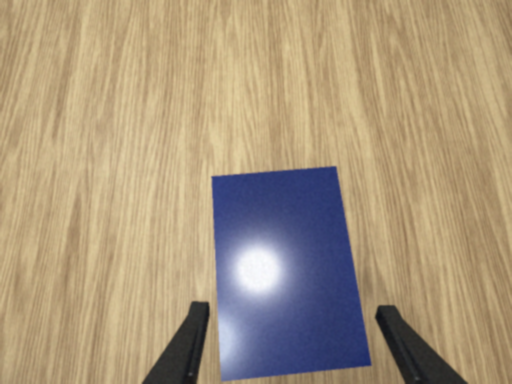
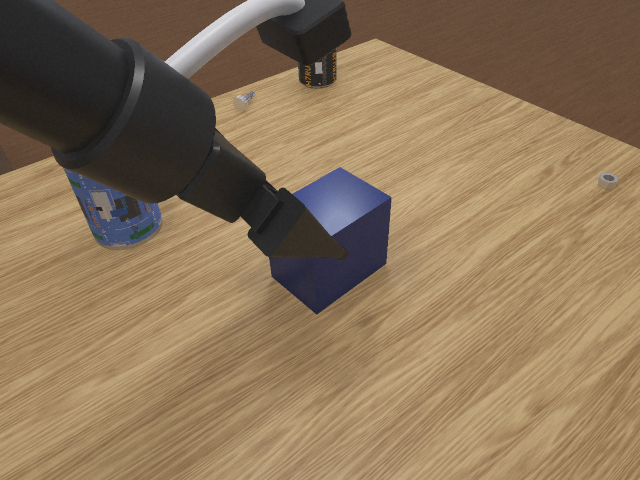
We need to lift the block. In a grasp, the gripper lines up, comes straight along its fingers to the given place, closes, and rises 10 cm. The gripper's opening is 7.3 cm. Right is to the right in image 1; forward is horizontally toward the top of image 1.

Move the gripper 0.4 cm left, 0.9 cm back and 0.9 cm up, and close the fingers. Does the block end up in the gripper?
Yes

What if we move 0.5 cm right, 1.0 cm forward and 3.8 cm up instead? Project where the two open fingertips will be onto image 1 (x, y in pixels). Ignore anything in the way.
(209, 289) and (437, 294)
